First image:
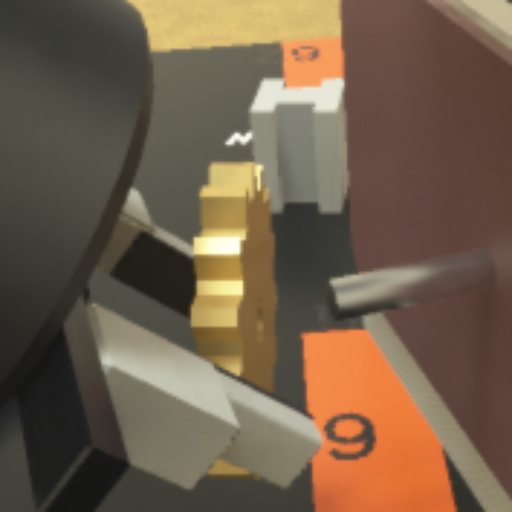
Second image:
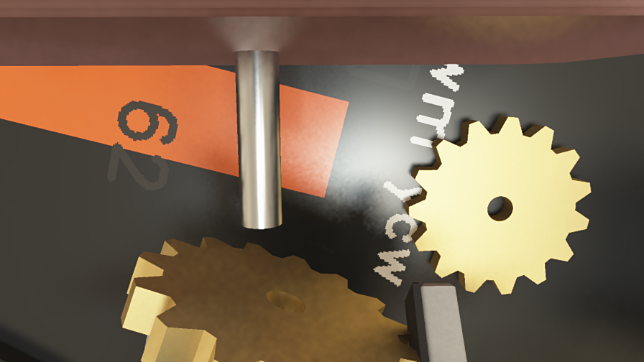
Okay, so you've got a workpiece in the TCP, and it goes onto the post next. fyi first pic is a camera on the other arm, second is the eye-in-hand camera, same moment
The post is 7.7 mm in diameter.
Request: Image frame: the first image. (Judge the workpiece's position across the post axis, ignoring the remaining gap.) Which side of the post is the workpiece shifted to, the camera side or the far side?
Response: The camera side, 5 mm.
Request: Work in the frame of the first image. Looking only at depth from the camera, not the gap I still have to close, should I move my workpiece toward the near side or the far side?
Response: Toward the far side.
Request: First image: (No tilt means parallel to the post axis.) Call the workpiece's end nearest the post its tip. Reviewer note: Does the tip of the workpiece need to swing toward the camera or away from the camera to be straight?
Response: The tip needs to swing 17° away from the camera.
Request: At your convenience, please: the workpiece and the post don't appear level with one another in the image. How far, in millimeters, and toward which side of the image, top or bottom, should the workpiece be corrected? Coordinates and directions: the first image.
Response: Toward the top, 1 mm
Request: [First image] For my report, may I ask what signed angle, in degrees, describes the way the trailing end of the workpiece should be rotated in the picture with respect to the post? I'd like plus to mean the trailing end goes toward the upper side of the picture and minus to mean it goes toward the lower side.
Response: -12°
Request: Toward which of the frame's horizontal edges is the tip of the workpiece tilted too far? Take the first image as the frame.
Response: Toward the bottom edge
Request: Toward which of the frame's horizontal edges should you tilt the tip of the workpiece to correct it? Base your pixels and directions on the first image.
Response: Toward the top edge
